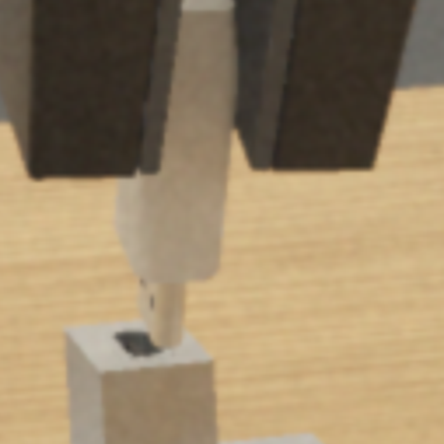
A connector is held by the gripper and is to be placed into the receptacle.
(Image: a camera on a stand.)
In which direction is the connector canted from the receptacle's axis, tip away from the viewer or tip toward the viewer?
away
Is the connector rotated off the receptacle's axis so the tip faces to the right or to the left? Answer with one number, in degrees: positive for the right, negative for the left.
-7
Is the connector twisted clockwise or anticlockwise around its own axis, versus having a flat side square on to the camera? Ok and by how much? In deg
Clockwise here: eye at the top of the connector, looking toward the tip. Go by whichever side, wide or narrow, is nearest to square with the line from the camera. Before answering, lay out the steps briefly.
Across its tip, its midline runs from [144, 326] to [173, 324]
Square to the camera, that would run from [144, 324] to [174, 326]
So it's rolled about 15° anticlockwise
So: anticlockwise, 15°
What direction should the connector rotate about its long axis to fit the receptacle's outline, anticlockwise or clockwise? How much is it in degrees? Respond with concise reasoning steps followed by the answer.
Across its tip, its midline runs from [144, 326] to [173, 324]
Matched to the receptacle, that would run from [144, 325] to [174, 324]
So it's rolled about 1° anticlockwise
So: clockwise, 1°
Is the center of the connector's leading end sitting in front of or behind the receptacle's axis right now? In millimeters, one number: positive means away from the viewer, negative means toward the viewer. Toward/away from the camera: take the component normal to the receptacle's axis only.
-6.8
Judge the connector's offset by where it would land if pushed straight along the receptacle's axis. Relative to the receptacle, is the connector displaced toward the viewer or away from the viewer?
Toward the viewer
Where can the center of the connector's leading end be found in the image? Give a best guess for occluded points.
[159, 325]
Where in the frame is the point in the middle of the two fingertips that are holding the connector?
[175, 94]
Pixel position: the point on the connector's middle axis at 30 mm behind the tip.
[188, 5]
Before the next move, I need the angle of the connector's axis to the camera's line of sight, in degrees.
60°
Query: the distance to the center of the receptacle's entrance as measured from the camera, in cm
43.1 cm
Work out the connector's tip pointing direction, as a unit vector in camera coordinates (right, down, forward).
[-0.16, 0.85, 0.51]
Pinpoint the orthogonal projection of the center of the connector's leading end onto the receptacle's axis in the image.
[135, 306]
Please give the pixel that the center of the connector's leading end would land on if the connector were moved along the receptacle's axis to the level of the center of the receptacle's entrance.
[161, 363]
